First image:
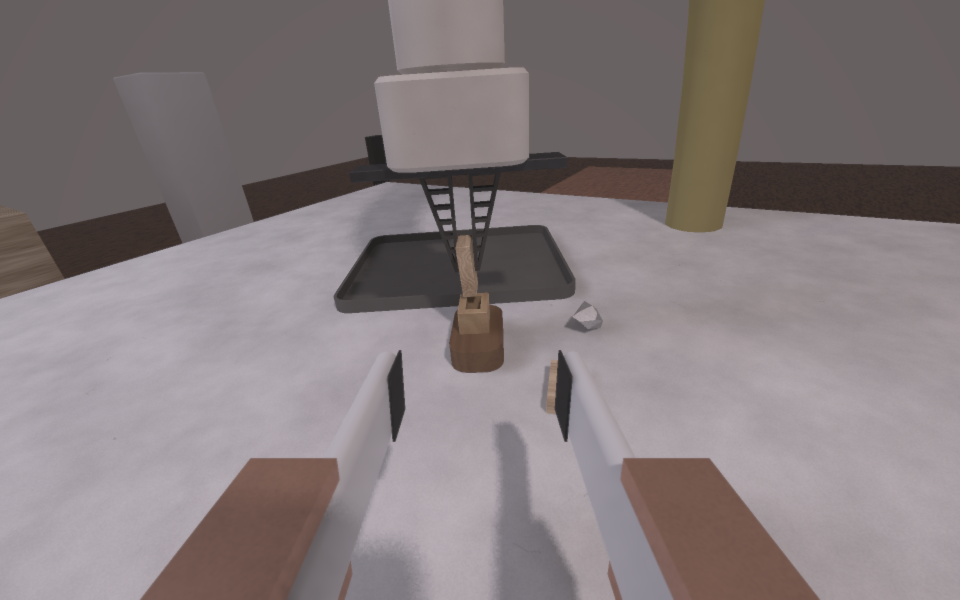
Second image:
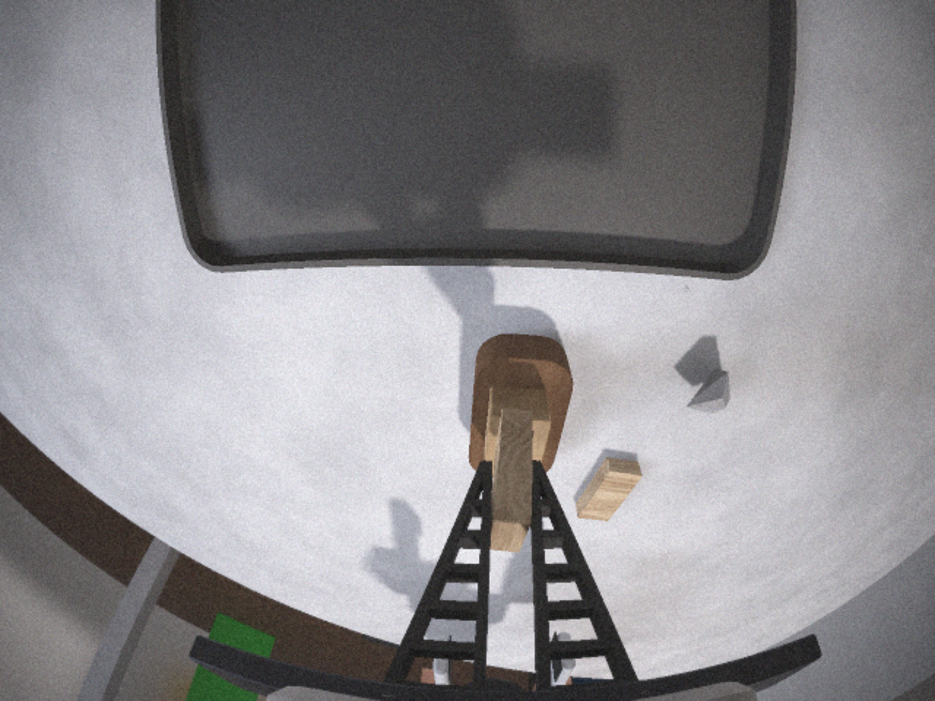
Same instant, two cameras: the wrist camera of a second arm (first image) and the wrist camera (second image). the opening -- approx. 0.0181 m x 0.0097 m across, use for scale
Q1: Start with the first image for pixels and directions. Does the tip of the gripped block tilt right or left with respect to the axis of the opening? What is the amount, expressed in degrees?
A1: 3.1 degrees right

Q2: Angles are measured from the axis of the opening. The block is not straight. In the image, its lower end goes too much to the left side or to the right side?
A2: right

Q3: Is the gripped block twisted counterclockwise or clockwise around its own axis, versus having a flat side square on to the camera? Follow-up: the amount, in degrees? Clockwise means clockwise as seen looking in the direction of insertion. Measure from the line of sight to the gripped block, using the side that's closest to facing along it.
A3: 8.6 degrees clockwise

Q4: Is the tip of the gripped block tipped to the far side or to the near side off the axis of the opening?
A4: far side

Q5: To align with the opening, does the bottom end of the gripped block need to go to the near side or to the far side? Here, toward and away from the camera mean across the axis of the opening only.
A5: near side
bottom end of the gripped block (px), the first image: (470, 290)
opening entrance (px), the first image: (473, 302)
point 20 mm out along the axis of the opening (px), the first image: (471, 274)
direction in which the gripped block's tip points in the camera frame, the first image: [0.11, 0.83, 0.55]
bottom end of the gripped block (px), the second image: (513, 427)
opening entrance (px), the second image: (515, 449)
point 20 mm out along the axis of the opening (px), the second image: (517, 497)
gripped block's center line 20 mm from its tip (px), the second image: (510, 482)
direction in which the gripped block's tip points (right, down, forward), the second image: [0.11, -0.62, 0.78]
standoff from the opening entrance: 3 mm
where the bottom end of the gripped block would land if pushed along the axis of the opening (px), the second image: (513, 421)
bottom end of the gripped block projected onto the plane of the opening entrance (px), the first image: (471, 293)
